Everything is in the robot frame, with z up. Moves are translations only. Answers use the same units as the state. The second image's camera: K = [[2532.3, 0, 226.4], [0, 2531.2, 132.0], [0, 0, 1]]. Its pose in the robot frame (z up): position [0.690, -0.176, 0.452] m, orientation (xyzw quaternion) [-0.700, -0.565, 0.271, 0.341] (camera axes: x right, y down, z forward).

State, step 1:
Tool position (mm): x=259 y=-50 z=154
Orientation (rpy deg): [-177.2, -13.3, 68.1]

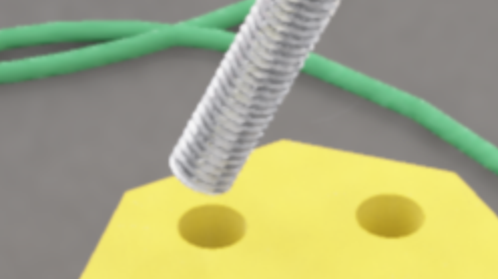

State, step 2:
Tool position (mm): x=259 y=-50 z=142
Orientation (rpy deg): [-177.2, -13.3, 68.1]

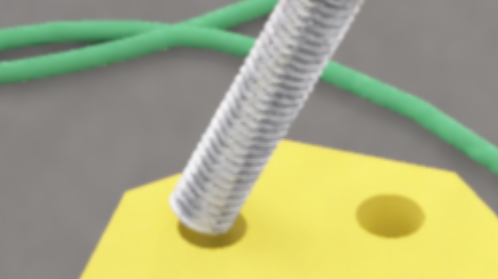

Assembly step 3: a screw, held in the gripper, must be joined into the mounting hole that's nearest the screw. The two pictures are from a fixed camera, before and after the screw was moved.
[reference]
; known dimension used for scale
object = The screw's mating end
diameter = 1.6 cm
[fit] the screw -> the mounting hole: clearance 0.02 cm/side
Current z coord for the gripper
142
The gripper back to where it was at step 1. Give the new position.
x=259 y=-50 z=154
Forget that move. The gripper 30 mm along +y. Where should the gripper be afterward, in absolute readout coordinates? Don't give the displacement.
x=259 y=-20 z=142
